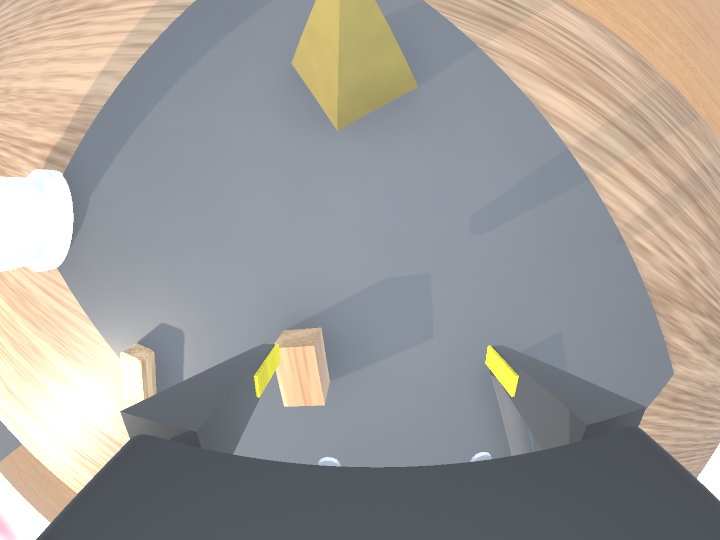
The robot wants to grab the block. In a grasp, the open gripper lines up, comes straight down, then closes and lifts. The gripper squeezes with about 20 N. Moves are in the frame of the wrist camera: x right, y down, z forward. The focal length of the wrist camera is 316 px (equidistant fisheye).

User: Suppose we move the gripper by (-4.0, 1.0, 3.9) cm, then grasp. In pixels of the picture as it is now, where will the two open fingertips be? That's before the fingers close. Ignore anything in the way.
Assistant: (234, 350) and (396, 357)

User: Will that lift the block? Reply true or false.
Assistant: true

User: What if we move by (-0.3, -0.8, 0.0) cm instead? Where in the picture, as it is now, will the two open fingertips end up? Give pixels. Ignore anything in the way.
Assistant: (272, 335) and (481, 338)

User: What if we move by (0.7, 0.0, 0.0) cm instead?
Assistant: (294, 353) and (499, 353)
